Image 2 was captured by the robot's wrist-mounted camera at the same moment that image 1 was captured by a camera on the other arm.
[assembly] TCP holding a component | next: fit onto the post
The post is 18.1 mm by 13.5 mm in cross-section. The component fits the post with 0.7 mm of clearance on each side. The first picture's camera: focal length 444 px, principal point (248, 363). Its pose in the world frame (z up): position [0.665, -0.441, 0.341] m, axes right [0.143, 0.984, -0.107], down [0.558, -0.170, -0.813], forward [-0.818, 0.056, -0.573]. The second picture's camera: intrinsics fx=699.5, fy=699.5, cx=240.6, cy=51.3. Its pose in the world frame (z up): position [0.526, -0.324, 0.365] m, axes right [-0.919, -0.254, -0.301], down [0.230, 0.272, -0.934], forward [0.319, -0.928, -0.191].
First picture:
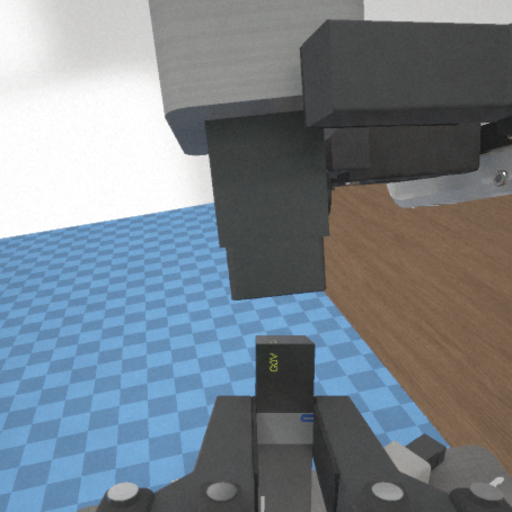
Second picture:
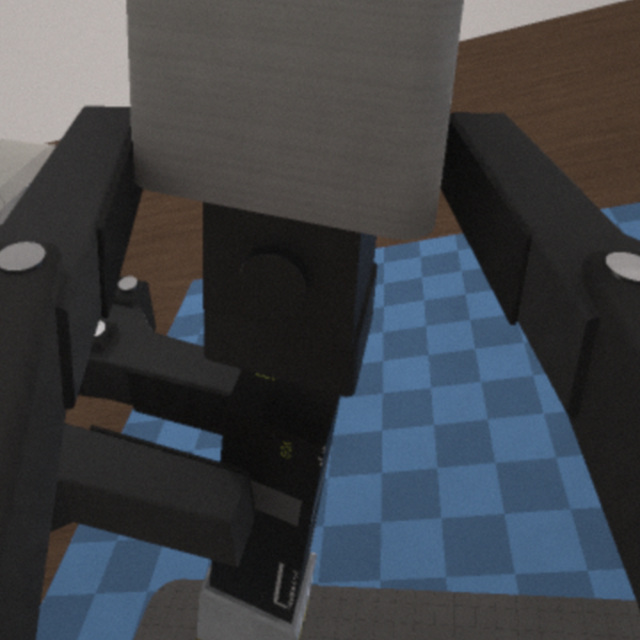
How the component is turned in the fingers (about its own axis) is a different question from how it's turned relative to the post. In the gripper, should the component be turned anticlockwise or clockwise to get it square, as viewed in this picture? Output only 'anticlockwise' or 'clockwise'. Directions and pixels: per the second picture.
anticlockwise
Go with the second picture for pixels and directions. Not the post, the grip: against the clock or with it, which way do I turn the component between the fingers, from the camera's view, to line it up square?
against
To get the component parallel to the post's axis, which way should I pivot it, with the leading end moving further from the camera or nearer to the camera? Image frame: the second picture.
further
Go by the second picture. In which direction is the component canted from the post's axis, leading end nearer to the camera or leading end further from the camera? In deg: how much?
nearer, 6.9 degrees
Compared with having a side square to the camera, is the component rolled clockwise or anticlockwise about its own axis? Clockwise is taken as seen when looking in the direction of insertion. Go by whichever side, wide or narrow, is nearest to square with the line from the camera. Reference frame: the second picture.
clockwise
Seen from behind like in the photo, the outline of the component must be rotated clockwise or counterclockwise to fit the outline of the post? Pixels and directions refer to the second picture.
clockwise
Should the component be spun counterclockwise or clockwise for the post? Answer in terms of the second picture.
Clockwise
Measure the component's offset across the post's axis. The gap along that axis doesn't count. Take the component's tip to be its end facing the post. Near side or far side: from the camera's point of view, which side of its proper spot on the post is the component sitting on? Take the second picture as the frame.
Far side
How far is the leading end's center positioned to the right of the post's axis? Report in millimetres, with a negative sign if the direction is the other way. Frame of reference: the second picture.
-0.4
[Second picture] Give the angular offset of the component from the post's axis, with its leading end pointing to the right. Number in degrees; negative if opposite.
4.2
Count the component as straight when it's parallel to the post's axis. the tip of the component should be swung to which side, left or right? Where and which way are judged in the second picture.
left
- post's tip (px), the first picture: (282, 339)
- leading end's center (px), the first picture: (274, 290)
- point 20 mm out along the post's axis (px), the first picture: (283, 256)
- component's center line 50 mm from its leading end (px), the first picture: (253, 55)
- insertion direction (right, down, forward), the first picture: [0.00, 0.99, 0.17]
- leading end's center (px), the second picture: (291, 336)
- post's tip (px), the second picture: (285, 394)
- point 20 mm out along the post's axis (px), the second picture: (296, 313)
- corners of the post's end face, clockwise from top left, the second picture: (250, 349), (343, 382), (325, 447), (224, 408)
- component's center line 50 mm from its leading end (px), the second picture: (304, 65)
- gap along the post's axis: 12.1 mm
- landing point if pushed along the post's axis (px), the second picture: (284, 383)
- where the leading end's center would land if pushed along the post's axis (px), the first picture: (274, 339)
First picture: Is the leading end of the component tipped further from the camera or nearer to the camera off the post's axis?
further
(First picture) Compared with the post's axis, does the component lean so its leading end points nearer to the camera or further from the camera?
further
